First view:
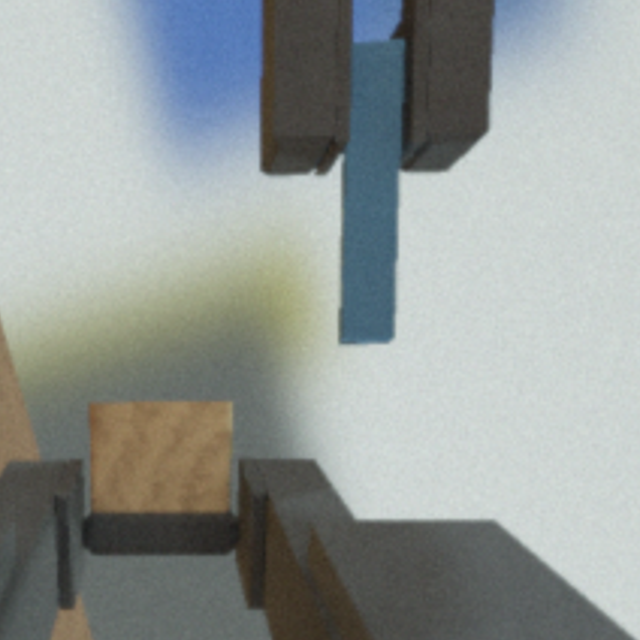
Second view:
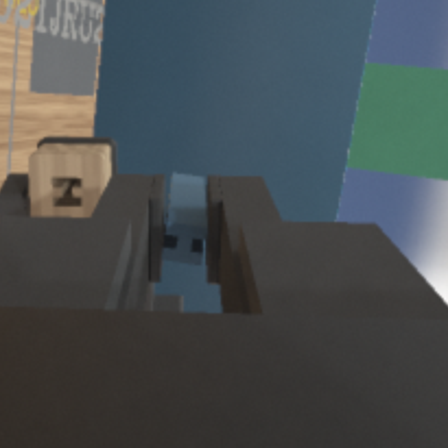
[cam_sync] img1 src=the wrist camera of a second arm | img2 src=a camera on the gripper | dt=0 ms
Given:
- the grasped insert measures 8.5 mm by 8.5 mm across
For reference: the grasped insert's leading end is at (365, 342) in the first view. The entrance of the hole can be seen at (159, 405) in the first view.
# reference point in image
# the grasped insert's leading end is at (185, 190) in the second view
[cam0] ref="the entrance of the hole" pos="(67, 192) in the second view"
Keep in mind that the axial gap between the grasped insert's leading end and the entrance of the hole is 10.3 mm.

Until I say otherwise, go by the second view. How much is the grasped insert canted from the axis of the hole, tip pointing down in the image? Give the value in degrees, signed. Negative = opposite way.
0.0
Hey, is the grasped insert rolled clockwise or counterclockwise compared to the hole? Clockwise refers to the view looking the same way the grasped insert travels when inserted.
clockwise
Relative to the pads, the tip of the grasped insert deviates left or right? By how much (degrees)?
0.0°
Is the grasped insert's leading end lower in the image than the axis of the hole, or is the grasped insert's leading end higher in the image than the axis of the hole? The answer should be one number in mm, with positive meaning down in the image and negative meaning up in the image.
-4.1
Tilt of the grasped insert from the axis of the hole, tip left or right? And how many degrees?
0.0°
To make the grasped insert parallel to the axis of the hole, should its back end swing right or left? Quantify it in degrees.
0.0°
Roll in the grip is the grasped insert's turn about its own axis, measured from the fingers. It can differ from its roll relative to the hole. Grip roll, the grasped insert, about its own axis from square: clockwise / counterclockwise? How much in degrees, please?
clockwise, 7.6°
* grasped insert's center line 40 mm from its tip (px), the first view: (372, 90)
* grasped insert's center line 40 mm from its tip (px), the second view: (184, 235)
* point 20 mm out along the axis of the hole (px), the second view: (54, 210)
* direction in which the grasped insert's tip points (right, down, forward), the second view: [0.09, -0.33, 0.94]
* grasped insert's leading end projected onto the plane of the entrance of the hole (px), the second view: (185, 181)
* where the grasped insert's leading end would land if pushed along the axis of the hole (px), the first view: (364, 404)
